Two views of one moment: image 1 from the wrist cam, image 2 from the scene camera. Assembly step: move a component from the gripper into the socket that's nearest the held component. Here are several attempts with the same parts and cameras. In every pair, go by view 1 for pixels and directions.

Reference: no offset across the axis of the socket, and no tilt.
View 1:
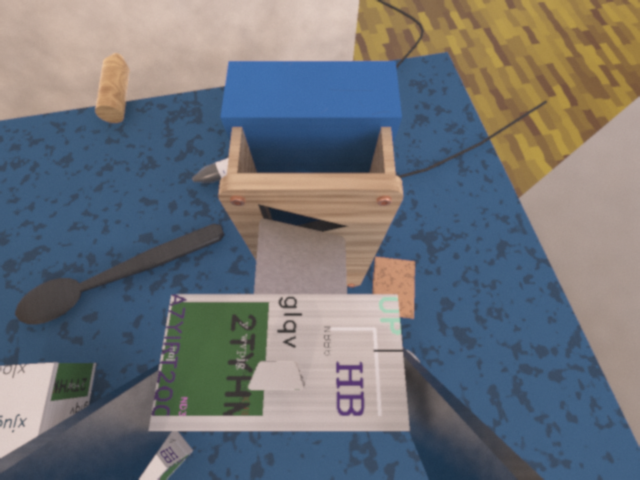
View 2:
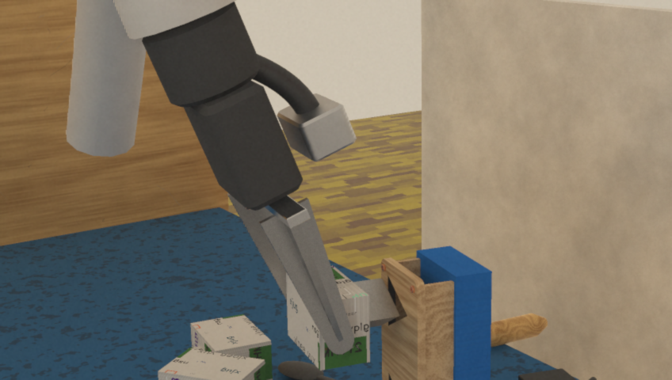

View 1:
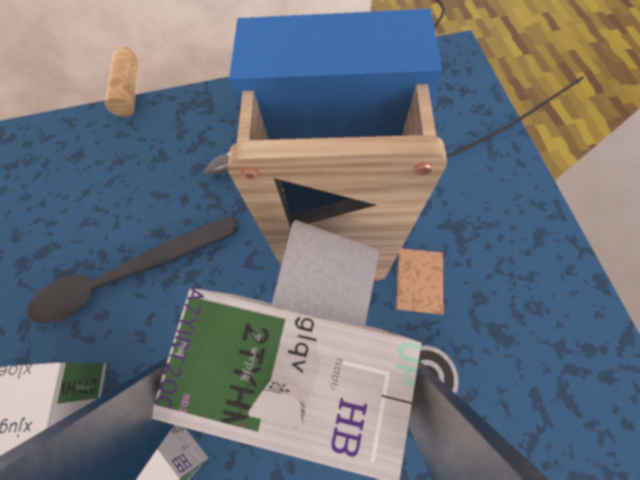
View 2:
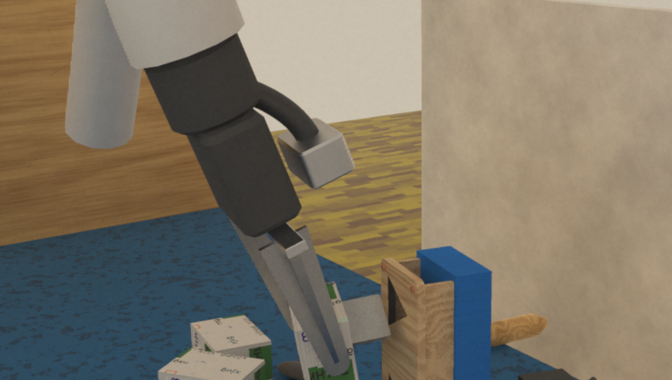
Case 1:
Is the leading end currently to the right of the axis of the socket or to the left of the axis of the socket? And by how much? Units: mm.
Right, 3.3 mm
